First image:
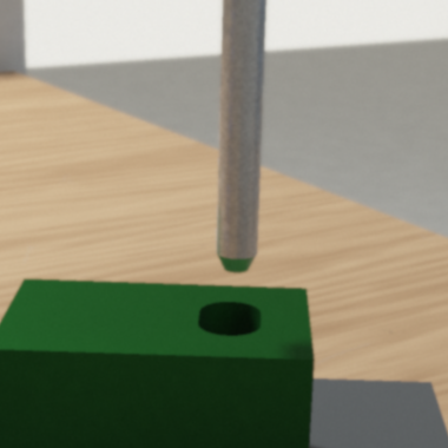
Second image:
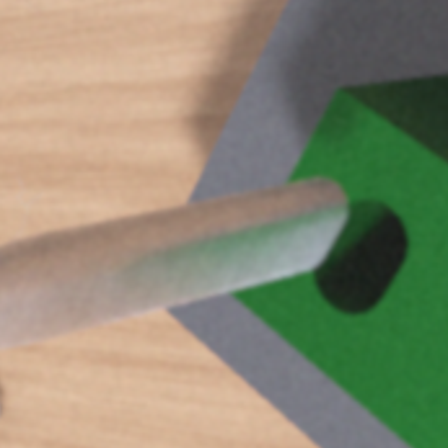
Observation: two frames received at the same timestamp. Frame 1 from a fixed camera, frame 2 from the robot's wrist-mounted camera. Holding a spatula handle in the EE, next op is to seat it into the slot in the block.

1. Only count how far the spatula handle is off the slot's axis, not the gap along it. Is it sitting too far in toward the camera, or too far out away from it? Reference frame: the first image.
Too far in toward the camera
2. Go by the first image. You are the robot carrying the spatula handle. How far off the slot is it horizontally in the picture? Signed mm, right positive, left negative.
+1 mm
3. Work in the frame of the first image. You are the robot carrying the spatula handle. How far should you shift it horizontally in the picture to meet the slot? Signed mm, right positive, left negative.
-1 mm
